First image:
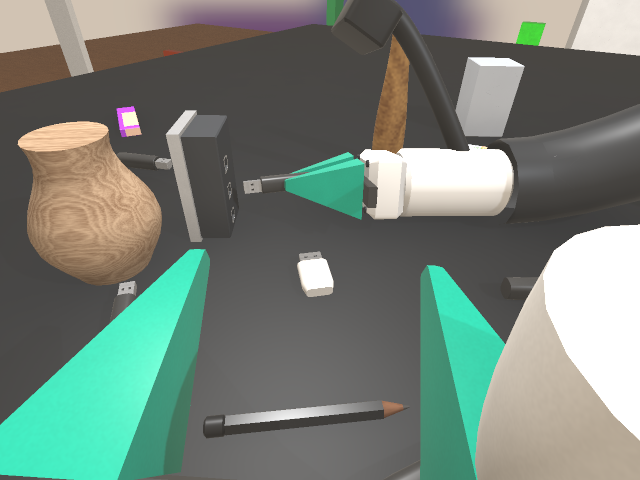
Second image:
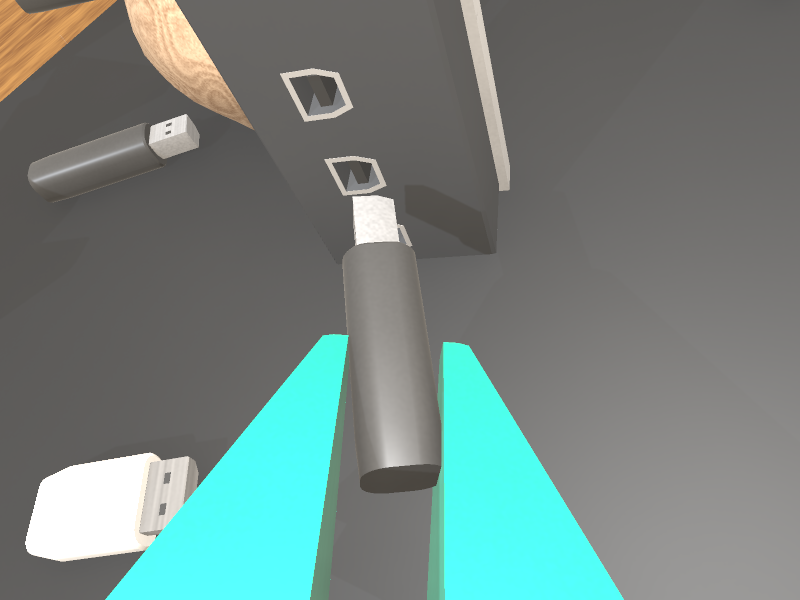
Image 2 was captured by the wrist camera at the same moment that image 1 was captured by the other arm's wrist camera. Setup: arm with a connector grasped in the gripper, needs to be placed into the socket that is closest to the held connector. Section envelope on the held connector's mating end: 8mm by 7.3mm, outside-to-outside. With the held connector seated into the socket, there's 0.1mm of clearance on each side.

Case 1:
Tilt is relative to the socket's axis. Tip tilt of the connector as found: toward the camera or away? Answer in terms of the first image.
As found, the tip is tilted 11.3° toward the camera.
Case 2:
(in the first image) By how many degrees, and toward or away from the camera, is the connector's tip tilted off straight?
11.3 degrees, toward the camera.
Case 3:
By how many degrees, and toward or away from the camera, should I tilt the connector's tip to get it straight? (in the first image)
11.3 degrees, away from the camera.
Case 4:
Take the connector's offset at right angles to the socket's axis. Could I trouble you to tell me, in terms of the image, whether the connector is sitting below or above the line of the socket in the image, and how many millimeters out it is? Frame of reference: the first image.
Above, 2 mm
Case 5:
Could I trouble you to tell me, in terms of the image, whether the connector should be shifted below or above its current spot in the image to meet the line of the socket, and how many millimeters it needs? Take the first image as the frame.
Below, 2 mm
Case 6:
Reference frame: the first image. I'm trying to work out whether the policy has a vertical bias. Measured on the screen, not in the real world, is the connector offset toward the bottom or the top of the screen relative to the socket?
Top
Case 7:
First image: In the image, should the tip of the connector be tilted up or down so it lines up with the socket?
up
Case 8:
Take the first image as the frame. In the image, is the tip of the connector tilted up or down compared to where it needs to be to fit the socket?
down
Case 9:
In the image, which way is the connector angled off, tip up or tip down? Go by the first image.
Tip down
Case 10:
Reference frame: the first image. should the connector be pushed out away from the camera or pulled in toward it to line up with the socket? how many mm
pulled in toward the camera, 4 mm
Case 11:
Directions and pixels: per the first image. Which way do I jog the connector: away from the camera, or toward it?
toward
